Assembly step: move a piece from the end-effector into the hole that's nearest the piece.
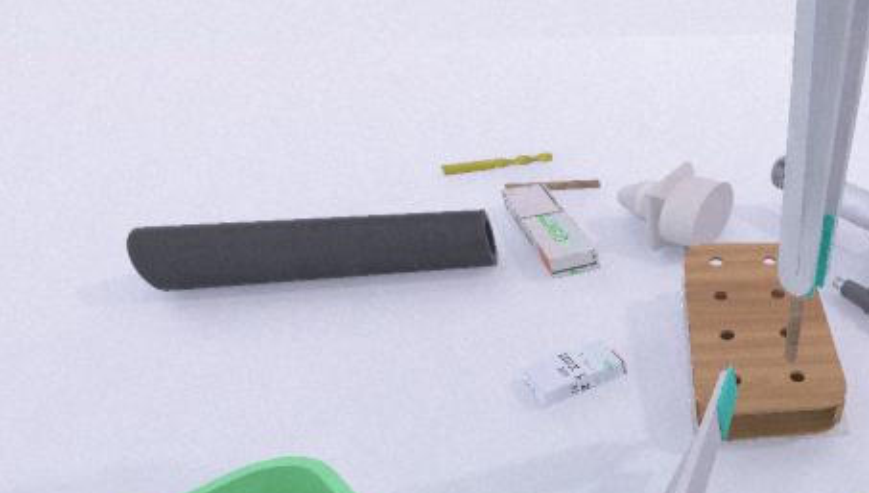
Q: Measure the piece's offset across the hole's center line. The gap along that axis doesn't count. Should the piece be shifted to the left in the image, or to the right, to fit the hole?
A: It should be shifted to the right.
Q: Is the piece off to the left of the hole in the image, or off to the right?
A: It's off to the left.
